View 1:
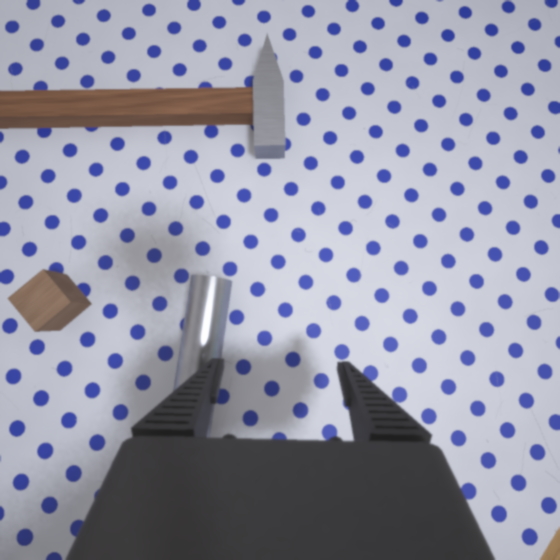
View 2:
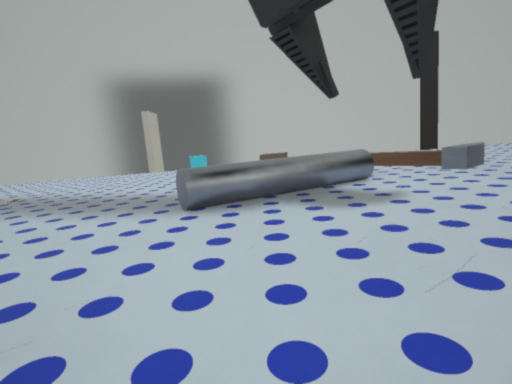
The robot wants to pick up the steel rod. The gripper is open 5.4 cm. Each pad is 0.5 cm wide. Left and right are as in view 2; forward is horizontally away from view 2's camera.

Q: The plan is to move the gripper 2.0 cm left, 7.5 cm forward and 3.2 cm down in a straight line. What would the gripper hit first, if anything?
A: Nothing
